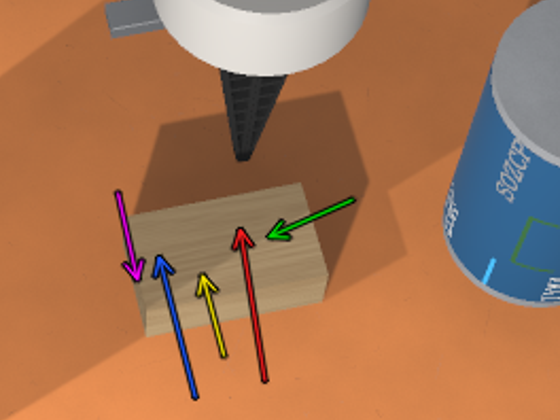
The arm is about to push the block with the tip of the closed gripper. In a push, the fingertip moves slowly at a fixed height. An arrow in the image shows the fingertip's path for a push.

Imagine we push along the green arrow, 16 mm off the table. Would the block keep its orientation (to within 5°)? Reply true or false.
true

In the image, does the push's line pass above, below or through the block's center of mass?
Through it

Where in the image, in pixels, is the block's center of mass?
(223, 259)

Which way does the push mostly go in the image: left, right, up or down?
left
